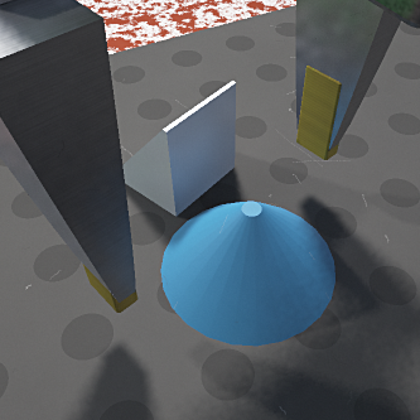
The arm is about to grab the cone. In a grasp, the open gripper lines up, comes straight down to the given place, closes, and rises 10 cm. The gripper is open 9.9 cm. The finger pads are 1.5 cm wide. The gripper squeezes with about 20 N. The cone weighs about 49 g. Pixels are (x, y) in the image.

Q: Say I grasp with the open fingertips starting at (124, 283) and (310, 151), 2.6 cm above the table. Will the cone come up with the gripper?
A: No
